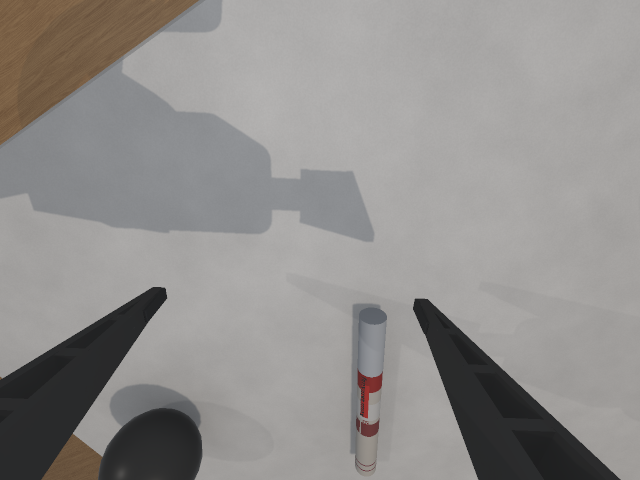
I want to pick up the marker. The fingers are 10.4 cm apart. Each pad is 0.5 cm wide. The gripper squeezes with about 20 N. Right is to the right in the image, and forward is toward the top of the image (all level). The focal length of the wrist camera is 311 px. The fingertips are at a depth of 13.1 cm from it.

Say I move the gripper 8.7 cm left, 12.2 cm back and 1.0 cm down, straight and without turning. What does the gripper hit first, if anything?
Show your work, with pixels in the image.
Path of the gripper's tip: [290, 298] to [158, 455]
Height above the table: 4.8 cm to 3.7 cm
Nothing is in the way.
Answer: Nothing

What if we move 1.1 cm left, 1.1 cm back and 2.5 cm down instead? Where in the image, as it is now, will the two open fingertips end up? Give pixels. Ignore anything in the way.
[170, 284] and [375, 292]

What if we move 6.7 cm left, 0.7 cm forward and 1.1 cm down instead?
[26, 264] and [259, 274]
